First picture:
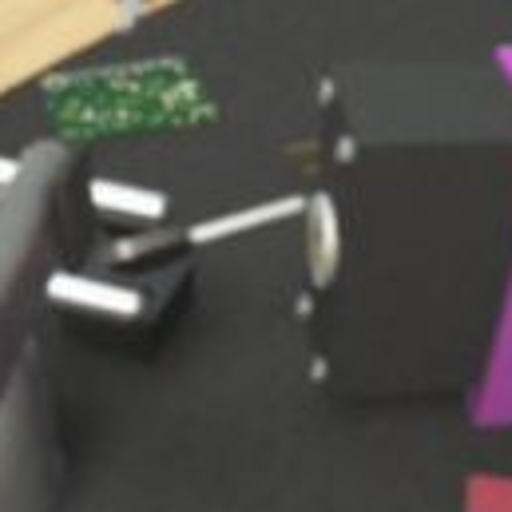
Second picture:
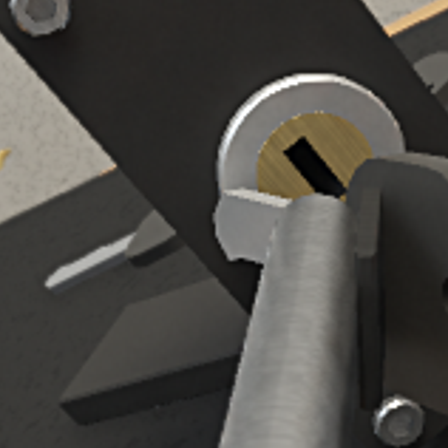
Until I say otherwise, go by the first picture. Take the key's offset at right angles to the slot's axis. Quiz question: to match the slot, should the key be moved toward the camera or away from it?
Toward it
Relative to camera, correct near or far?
Near
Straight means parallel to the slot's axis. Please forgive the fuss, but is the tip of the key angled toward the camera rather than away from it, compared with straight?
No
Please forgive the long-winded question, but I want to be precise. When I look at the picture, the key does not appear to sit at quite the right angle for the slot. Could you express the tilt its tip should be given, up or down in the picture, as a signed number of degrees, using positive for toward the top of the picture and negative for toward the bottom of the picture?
-15°
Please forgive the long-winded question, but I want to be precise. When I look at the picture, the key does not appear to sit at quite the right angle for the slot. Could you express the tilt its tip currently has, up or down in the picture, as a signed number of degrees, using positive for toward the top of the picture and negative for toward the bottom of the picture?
+15°
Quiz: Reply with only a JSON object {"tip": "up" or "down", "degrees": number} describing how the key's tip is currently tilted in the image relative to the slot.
{"tip": "up", "degrees": 15}
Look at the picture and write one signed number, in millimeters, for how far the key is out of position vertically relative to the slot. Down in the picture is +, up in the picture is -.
-9.6 mm
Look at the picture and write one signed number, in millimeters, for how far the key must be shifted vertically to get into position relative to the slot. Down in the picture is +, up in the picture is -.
+9.6 mm
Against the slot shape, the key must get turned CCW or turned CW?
CCW
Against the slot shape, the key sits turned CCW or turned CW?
CW
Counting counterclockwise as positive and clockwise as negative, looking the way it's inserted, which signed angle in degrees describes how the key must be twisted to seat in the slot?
35°
